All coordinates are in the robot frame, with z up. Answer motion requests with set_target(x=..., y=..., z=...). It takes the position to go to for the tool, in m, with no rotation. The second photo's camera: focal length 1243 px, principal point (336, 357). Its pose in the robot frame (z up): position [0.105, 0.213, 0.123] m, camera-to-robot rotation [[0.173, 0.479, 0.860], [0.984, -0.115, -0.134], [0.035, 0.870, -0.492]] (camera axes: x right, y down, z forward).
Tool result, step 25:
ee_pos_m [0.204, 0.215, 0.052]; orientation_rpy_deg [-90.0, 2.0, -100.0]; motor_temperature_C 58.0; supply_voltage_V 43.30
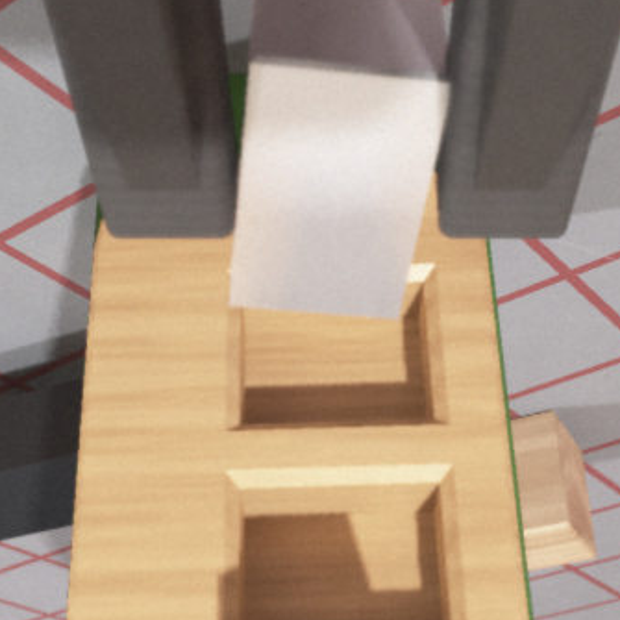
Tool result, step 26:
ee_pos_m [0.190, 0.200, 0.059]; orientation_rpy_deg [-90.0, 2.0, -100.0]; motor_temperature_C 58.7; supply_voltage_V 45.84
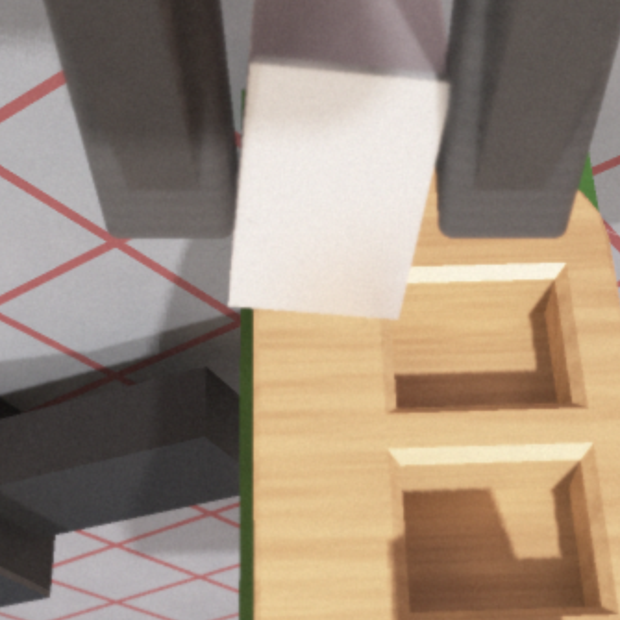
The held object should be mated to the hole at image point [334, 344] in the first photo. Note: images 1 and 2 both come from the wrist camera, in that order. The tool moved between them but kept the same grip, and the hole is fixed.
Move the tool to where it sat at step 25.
set_target(x=0.204, y=0.215, z=0.052)
